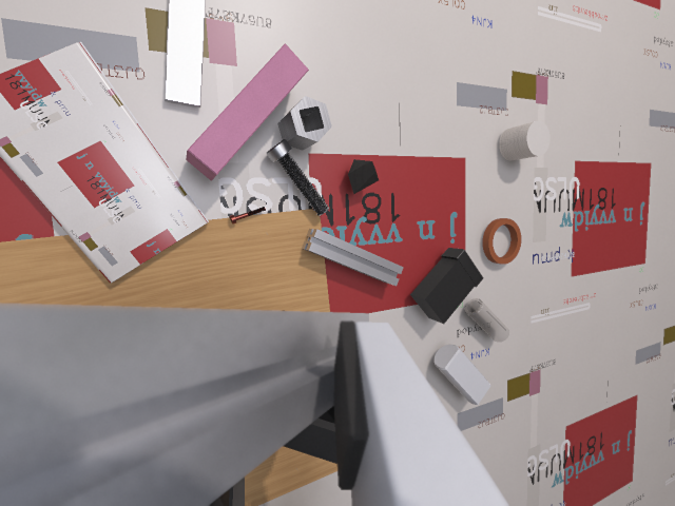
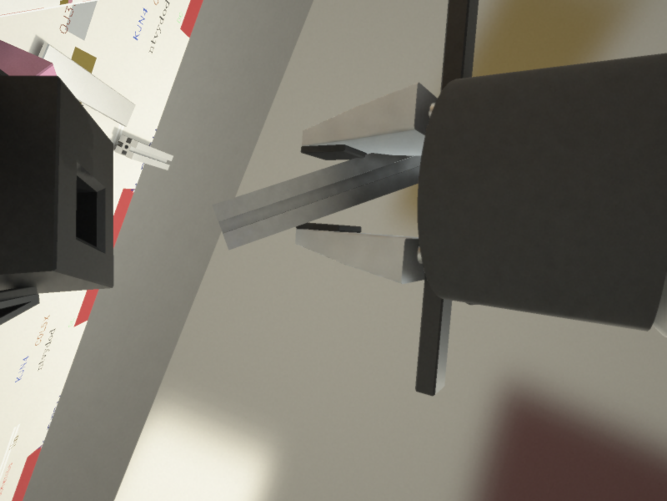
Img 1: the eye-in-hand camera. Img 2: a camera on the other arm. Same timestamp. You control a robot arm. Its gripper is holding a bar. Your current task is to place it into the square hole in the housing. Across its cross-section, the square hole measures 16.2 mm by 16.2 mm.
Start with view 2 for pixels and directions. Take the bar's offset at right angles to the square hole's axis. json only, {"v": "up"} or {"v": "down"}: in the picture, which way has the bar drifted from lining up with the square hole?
{"v": "down"}
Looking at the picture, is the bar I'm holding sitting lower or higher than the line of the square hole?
lower
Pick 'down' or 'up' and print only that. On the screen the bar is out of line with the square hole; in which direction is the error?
down
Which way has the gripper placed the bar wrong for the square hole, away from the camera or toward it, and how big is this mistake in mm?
Away from the camera, 22.1 mm.
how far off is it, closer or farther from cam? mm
farther, 22.1 mm
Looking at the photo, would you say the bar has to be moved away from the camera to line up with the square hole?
No
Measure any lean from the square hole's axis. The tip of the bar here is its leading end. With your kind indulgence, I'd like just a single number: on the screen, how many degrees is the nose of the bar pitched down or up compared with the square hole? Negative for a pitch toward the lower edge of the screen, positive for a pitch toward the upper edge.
-16°
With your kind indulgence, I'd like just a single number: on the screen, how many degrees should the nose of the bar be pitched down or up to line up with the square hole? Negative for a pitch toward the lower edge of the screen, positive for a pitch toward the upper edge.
+16°
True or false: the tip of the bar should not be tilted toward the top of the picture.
False
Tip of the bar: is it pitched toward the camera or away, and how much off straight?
Toward, 5°
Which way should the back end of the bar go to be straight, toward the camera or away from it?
Toward the camera, by 5°.
